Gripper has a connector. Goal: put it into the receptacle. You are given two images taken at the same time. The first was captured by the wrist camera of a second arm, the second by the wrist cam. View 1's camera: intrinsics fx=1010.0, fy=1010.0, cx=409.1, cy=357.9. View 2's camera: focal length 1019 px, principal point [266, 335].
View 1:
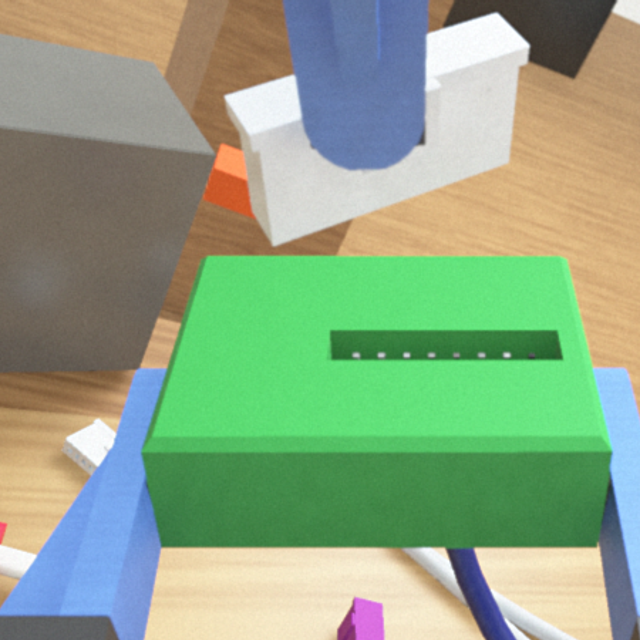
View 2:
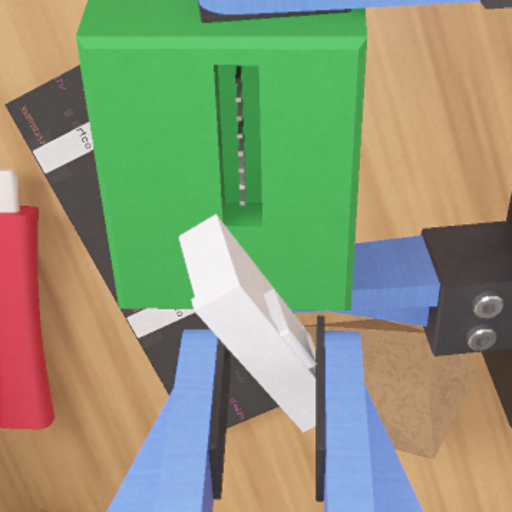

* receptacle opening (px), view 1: [444, 345]
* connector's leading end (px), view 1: [383, 188]
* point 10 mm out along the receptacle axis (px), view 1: [446, 273]
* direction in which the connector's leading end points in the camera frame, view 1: [0.00, 0.62, 0.79]
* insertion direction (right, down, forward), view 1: [0.00, 0.80, 0.60]
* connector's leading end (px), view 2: [248, 287]
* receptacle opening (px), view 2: [239, 151]
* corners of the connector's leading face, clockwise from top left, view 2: [178, 235], [215, 213], [309, 333], [276, 352]
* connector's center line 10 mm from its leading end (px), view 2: [265, 339]
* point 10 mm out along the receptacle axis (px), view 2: [236, 193]
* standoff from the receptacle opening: 22 mm
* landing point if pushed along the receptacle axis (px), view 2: [254, 189]
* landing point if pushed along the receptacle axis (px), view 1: [386, 355]

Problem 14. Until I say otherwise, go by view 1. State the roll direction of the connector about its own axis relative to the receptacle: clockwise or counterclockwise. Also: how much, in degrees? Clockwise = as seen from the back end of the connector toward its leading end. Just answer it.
counterclockwise, 27°

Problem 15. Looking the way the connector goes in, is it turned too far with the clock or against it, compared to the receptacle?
Against it

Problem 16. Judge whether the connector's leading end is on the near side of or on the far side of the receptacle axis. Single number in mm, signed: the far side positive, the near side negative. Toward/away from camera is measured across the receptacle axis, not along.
-2

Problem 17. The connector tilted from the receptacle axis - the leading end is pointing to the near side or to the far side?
far side

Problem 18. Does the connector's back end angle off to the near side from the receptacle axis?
yes

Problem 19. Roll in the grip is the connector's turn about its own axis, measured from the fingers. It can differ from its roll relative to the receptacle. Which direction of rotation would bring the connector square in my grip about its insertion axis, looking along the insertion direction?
Clockwise

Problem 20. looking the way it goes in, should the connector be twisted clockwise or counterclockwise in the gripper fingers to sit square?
clockwise

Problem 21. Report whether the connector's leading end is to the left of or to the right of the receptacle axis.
left

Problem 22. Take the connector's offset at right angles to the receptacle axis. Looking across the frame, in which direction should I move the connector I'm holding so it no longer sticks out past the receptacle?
To the right.

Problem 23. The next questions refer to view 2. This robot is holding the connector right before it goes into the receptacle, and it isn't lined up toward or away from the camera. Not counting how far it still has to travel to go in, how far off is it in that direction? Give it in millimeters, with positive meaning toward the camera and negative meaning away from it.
-7 mm

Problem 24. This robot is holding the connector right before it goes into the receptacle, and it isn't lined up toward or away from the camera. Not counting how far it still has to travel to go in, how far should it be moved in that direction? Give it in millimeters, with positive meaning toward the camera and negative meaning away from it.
+7 mm

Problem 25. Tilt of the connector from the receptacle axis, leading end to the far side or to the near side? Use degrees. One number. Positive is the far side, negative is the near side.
2

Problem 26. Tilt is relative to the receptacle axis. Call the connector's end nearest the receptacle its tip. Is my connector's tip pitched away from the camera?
Yes.
